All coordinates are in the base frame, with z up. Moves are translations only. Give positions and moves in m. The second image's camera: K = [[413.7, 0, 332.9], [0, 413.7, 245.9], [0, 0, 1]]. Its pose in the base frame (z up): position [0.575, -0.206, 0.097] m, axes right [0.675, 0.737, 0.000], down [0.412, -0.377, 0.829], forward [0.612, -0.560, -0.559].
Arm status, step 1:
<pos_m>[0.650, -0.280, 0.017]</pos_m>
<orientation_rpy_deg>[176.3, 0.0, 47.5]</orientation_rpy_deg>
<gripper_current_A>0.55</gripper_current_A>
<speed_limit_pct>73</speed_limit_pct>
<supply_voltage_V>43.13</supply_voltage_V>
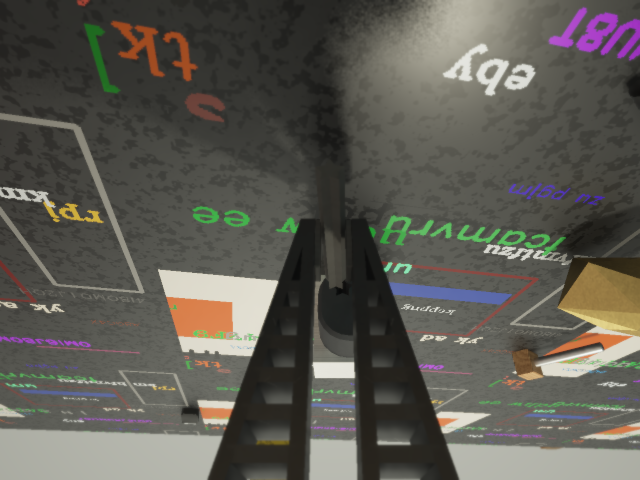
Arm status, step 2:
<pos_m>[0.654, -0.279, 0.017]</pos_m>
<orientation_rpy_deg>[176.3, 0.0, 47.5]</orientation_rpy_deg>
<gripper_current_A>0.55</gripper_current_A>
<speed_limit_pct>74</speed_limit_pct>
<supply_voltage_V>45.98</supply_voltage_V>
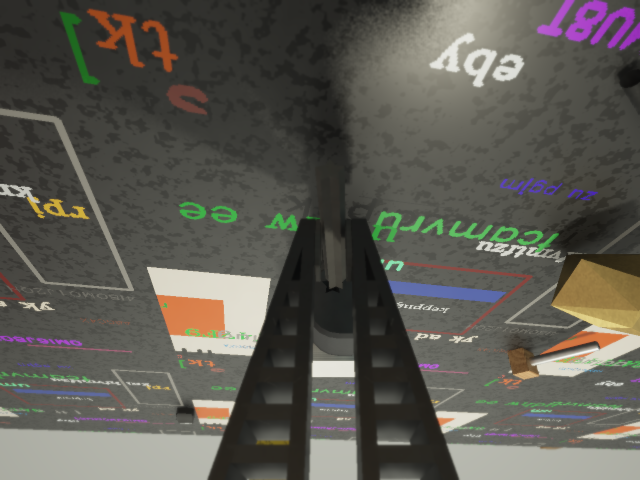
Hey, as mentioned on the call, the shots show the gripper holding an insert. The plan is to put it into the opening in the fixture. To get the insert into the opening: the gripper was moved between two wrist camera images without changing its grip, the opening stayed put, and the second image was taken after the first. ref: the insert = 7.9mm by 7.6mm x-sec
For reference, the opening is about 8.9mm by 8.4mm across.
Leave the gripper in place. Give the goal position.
[0.654, -0.279, 0.017]
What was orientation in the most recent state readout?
[176.3, 0.0, 47.5]
